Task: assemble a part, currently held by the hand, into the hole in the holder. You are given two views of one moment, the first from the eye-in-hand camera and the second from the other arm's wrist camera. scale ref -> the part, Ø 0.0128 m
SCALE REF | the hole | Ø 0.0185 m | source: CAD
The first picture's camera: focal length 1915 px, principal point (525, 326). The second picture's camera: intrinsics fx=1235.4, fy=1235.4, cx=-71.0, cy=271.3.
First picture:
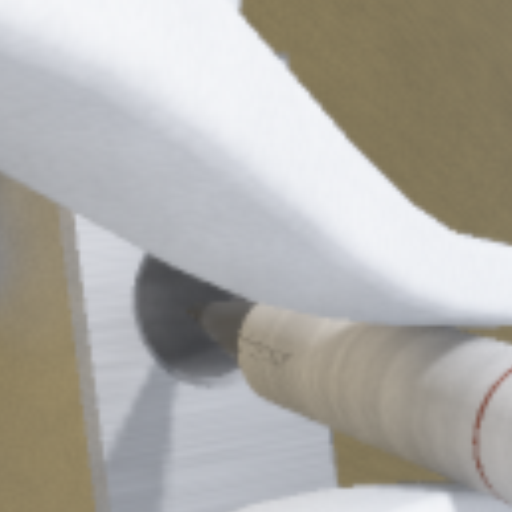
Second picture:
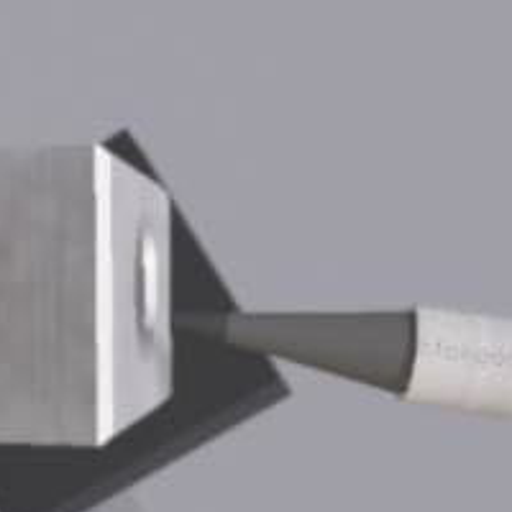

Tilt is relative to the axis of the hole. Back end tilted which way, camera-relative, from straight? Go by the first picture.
Toward the camera.

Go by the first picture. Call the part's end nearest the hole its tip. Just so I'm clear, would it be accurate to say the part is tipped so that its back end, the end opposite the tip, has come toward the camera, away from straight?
Yes
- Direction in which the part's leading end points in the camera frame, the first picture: [-0.50, -0.13, 0.85]
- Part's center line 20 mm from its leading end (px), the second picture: (323, 341)
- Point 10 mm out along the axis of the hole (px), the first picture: (253, 298)
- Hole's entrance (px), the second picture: (145, 286)
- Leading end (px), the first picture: (192, 310)
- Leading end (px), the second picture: (168, 318)
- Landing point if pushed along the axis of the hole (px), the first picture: (180, 311)
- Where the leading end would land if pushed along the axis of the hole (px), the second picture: (146, 318)
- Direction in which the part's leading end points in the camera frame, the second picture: [-0.98, -0.14, 0.16]
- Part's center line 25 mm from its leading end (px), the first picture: (274, 339)

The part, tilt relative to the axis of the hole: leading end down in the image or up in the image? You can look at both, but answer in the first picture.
Up

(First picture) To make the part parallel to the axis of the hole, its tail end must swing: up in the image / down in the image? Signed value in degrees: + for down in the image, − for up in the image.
-9

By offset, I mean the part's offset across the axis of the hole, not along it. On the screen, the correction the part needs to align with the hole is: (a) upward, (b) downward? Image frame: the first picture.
(a) upward

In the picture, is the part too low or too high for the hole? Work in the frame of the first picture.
It's too low in the picture.

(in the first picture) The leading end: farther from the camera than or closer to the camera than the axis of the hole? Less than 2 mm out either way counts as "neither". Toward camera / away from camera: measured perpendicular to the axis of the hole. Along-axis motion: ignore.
Closer

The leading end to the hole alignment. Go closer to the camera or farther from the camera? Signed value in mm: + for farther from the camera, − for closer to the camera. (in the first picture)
4.3
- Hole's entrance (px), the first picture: (211, 301)
